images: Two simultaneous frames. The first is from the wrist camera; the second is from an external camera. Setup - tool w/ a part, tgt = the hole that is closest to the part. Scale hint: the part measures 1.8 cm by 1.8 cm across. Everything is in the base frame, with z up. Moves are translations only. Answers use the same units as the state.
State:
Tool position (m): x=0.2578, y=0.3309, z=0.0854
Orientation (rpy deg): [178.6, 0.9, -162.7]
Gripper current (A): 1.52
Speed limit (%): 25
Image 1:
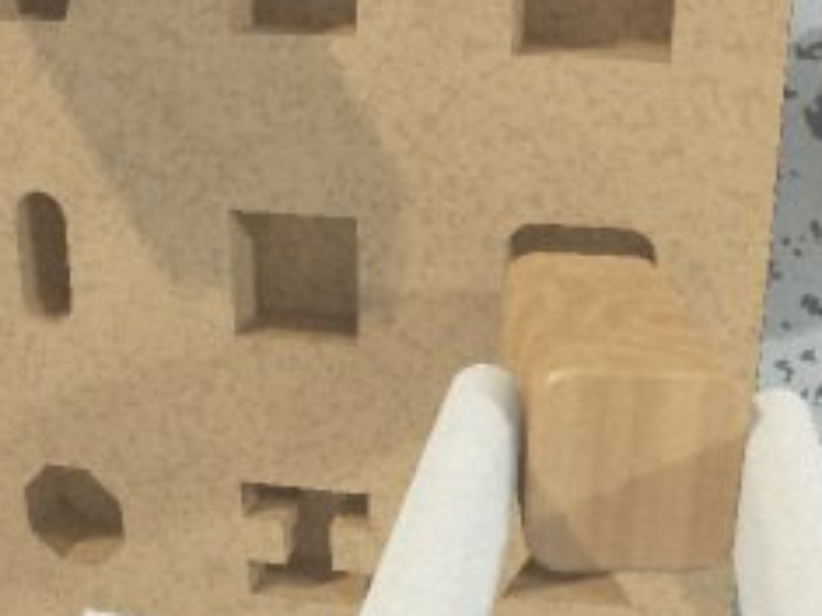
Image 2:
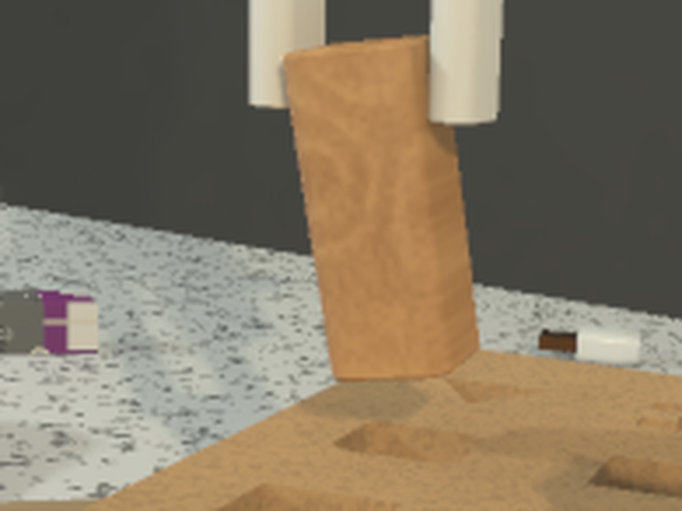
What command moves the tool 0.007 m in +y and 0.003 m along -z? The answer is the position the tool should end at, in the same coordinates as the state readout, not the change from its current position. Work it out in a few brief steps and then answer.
Now at x=0.2578, y=0.3309, z=0.0854
Move by x=0.0000, y=0.0070, z=-0.0030
x: 0.2578 + 0.0000 = 0.2578
y: 0.3309 + 0.0070 = 0.3379
z: 0.0854 - 0.0030 = 0.0824
Answer: x=0.2578, y=0.3379, z=0.0824

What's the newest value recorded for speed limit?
25%
